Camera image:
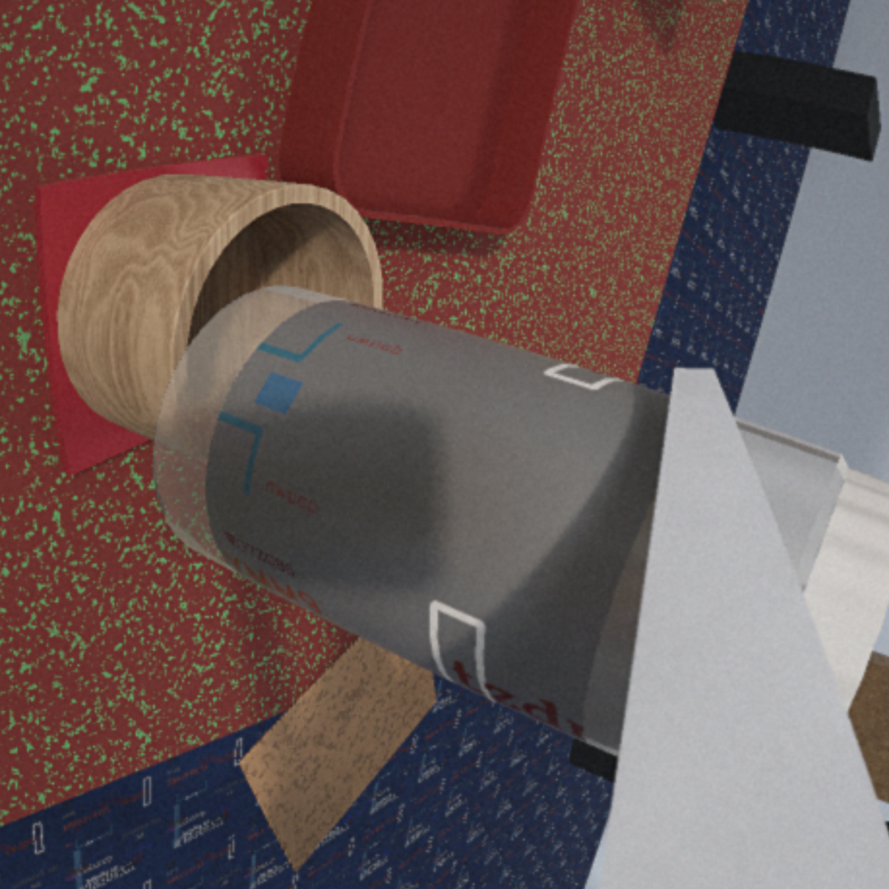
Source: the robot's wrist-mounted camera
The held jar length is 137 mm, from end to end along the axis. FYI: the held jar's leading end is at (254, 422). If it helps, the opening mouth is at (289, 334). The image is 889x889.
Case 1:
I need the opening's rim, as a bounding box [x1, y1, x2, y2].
[187, 203, 373, 461]
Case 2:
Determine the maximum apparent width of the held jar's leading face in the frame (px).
263 px
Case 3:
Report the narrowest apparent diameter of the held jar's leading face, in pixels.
167 px
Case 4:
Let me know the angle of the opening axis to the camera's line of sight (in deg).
47 deg
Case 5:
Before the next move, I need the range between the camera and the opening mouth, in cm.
20.6 cm
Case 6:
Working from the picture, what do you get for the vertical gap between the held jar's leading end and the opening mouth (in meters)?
0.0090 m
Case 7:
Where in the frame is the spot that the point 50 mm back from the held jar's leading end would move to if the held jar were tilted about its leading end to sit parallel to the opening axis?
(426, 484)
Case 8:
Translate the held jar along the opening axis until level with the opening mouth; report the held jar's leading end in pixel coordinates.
(229, 413)
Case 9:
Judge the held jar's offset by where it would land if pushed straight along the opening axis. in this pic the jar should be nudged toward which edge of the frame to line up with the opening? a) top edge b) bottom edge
a
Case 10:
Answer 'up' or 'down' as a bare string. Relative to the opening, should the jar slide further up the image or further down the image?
up
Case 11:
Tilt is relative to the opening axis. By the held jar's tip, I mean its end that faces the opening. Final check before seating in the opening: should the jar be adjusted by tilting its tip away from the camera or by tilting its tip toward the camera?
It should be adjusted by tilting its tip 3° away from the camera.
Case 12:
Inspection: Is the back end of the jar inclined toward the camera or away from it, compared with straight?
The back end is inclined 3° away from the camera.
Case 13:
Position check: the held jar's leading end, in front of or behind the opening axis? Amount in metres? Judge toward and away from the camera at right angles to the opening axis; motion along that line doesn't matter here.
in front, 0.0117 m
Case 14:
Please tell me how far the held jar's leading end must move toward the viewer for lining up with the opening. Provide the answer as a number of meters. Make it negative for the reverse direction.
-0.0117
